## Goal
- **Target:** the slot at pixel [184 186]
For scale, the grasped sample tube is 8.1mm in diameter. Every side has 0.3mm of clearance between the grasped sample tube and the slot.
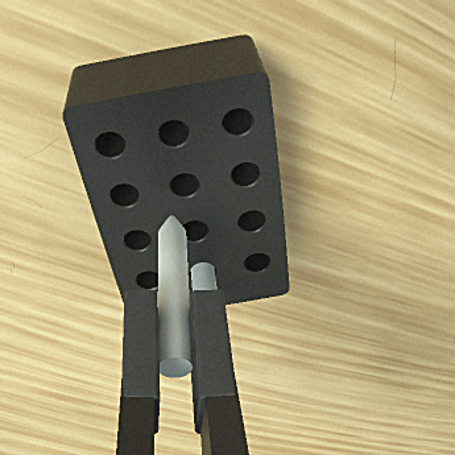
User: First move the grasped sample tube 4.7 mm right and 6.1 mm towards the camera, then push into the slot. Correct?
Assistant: Yes. It's already straight, so go ahead.
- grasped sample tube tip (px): (171, 218)
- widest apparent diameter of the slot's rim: 29 px
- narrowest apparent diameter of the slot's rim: 23 px
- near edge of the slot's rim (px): (183, 174)
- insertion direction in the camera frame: [0.00, -0.51, 0.86]
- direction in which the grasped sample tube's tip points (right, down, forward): [0.03, -0.51, 0.86]
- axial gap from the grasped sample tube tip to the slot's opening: 7.5 mm
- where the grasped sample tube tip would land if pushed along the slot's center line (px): (170, 202)
